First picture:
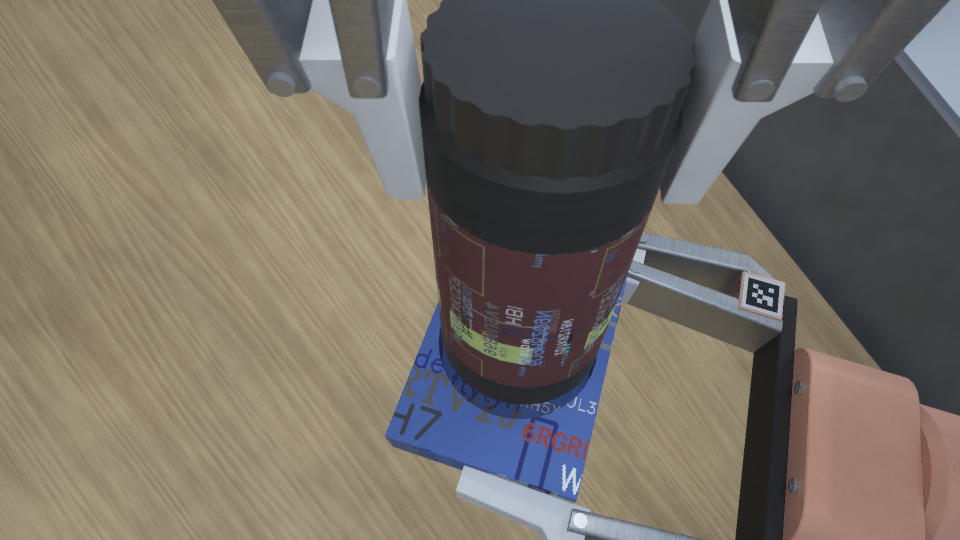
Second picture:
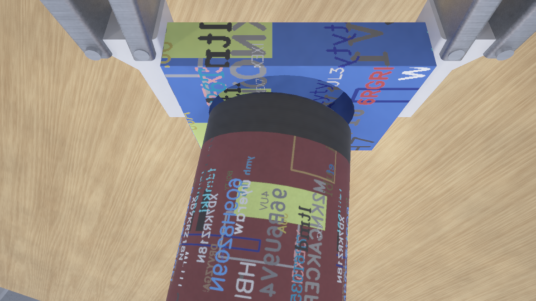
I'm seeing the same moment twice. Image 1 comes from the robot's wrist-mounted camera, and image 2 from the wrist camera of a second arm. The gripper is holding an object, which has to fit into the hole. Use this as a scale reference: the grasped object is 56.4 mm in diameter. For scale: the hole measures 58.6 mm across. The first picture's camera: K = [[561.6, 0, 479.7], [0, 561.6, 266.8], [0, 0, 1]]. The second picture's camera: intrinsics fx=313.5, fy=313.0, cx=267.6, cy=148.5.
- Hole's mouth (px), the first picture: [517, 339]
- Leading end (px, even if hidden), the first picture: [519, 332]
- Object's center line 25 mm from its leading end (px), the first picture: [524, 295]
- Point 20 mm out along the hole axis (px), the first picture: [519, 317]
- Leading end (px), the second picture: [279, 128]
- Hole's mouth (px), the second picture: [281, 118]
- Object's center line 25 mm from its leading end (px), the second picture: [271, 188]
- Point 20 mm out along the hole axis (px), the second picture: [281, 164]
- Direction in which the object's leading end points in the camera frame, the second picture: [0.13, -0.91, 0.38]
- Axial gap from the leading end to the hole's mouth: 0.0046 m
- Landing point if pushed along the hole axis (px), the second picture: [279, 118]
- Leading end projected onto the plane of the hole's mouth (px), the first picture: [519, 337]
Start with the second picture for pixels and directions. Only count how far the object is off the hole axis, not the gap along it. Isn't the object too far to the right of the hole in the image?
No
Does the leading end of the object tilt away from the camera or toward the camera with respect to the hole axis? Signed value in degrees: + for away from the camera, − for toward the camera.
-0.4
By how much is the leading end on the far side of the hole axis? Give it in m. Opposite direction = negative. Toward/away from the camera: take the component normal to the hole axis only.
-0.0004
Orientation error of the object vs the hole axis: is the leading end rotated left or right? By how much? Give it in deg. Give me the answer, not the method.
7.6 degrees right
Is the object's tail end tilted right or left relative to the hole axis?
Left
